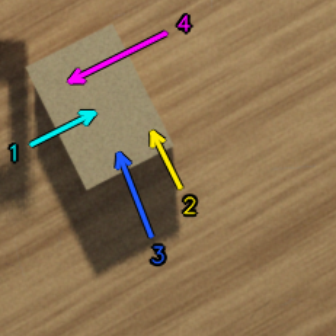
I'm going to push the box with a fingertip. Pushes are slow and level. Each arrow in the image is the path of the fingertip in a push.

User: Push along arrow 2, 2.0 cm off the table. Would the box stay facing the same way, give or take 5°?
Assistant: No

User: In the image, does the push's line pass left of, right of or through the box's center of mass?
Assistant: Right of it

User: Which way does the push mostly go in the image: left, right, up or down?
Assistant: up

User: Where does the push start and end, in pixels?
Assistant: From (180, 187) to (152, 132)
